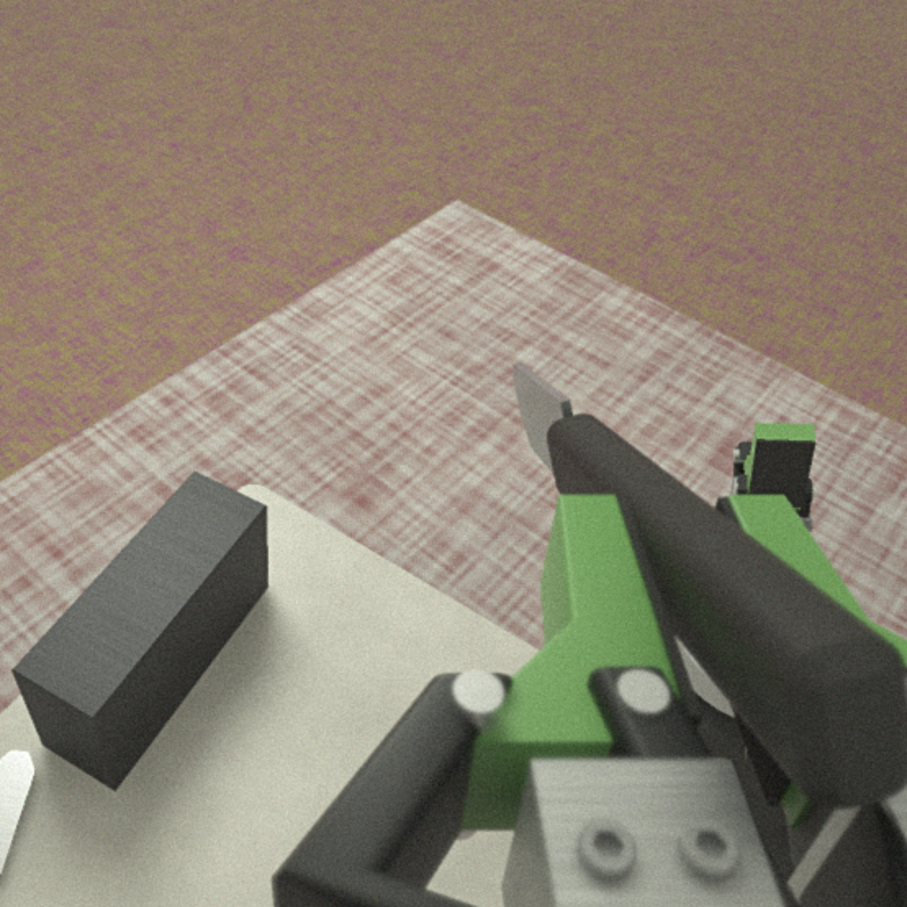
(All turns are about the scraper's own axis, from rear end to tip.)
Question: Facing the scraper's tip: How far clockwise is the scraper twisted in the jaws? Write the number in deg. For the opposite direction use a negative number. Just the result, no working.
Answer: +14
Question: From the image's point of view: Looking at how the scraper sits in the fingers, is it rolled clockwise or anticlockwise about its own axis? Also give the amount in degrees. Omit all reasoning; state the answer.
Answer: anticlockwise, 14 degrees
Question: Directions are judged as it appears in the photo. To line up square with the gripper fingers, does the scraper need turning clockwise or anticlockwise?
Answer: clockwise
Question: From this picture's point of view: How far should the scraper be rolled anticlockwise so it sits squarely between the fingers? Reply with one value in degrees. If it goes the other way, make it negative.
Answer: -14
